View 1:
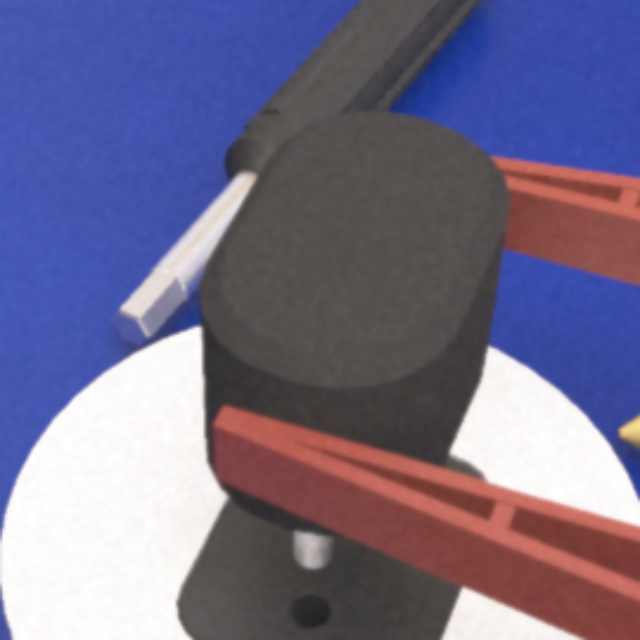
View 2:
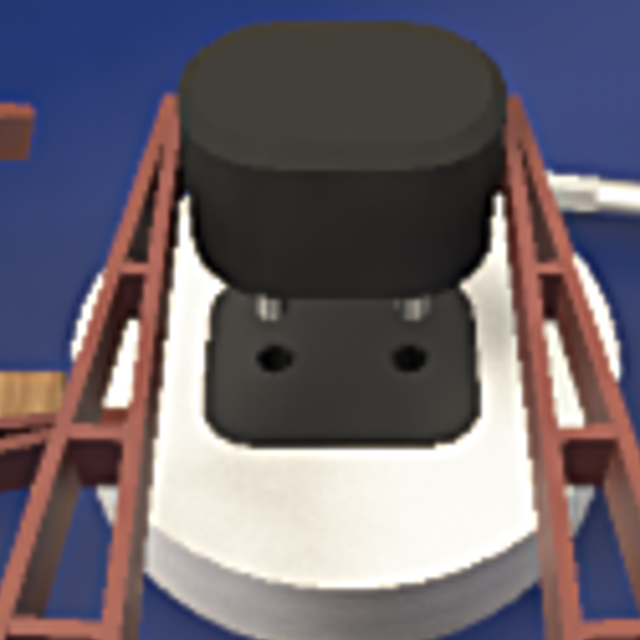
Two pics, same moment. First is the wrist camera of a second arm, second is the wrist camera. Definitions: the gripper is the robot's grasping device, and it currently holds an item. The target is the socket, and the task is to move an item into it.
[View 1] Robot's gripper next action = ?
It's lined up and straight, so push it straight in.
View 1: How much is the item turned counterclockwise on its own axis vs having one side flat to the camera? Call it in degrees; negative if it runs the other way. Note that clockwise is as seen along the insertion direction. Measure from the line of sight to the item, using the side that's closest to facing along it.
-17
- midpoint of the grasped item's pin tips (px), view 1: (342, 494)
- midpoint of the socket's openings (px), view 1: (338, 549)
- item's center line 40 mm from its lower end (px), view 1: (358, 238)
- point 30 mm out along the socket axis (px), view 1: (349, 382)
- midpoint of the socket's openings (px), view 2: (341, 357)
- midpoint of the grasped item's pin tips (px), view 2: (341, 309)
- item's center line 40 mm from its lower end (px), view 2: (342, 90)
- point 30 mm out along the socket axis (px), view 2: (341, 212)
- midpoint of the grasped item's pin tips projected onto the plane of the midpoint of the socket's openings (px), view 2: (341, 357)
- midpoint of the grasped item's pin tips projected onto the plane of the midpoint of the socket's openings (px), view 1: (338, 549)
